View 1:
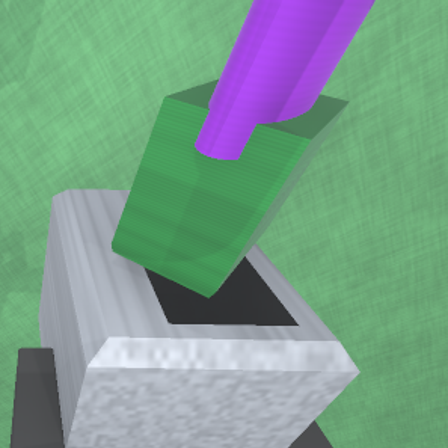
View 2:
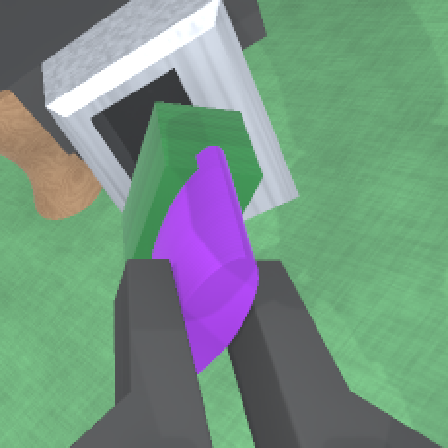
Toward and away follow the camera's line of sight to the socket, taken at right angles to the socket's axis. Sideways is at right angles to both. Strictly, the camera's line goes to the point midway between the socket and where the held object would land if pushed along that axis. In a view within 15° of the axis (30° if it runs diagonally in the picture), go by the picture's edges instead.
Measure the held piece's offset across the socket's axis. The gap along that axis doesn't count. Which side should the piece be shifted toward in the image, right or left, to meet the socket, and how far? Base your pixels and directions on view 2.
Left, 0.9 mm
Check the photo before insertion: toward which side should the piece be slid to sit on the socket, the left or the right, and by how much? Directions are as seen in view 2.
The left, 0.9 mm
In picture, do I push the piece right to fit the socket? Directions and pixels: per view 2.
No
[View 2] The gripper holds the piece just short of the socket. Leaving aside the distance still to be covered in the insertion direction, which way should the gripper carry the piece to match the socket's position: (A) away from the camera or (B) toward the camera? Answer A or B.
B
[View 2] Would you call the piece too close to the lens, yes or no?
No
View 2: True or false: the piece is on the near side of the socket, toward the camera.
False
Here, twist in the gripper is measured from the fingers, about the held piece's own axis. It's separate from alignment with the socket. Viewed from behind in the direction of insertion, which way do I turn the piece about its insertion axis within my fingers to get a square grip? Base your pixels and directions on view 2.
Anticlockwise
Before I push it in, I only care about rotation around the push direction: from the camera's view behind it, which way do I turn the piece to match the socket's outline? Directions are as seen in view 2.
Counterclockwise
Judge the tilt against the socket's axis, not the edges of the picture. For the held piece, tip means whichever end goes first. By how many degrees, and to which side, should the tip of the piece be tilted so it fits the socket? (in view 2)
6° to the left
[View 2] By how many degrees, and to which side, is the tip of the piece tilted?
6° to the right
